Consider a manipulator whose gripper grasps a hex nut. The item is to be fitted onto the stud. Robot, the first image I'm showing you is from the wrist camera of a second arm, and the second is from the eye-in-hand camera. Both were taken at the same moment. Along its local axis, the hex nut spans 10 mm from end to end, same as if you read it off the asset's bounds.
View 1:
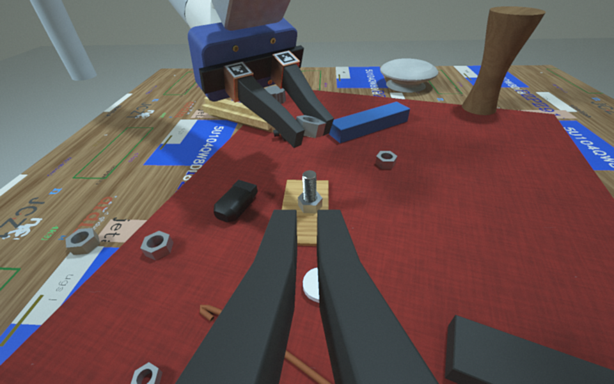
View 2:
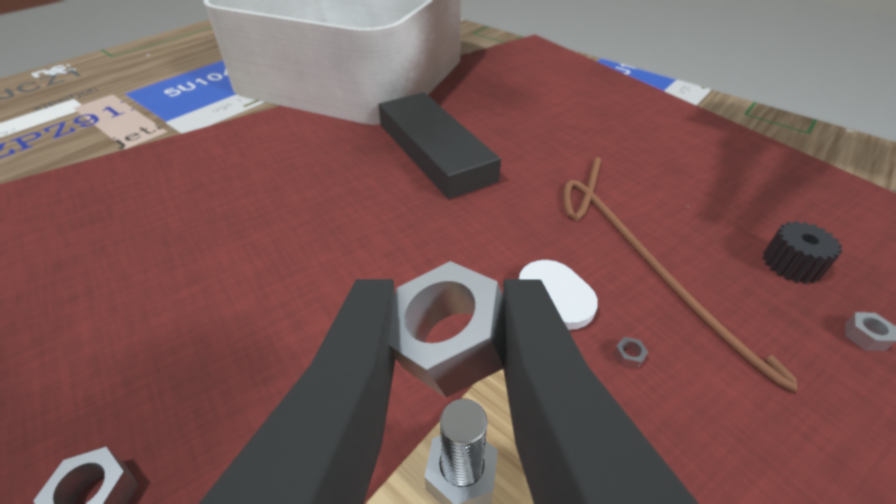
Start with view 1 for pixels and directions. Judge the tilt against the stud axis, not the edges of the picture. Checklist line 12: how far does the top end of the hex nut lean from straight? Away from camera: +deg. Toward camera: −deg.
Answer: 12°
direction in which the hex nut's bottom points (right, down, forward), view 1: [-0.20, 0.86, 0.47]
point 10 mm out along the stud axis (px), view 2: (465, 398)
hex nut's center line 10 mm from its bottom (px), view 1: (311, 120)
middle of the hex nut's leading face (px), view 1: (308, 132)
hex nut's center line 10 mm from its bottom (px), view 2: (439, 311)
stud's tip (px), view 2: (464, 419)
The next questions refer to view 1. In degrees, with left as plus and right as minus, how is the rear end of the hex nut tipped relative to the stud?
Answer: -13°
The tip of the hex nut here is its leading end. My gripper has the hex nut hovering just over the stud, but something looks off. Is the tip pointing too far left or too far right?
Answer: Too far left.
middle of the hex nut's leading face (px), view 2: (457, 342)
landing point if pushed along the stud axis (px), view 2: (455, 431)
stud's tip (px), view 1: (309, 174)
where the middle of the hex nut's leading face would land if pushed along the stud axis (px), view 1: (309, 171)
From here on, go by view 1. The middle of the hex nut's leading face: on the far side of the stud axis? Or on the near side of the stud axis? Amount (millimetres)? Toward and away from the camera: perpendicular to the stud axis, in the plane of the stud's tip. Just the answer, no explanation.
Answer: 3.6 mm to the far side
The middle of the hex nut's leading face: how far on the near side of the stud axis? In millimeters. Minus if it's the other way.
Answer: -3.6
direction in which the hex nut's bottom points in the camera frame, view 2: [0.31, 0.66, 0.68]
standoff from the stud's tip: 36.5 mm
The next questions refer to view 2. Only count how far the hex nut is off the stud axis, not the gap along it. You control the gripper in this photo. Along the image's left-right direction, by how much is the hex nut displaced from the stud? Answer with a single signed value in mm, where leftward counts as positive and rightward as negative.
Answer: +2.0 mm
